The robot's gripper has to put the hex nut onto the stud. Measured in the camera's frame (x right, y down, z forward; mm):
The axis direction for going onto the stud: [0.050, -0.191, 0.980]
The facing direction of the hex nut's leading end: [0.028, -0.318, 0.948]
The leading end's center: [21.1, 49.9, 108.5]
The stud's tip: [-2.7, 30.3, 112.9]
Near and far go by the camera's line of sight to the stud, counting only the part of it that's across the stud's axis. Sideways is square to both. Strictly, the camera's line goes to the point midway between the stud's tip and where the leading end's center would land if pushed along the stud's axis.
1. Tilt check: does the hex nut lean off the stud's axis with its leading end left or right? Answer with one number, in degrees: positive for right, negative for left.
-1
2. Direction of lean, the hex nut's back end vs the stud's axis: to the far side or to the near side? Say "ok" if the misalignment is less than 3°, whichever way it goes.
far side
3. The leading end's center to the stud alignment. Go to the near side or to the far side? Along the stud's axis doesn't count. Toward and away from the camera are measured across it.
near side
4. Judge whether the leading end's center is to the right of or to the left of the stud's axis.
right
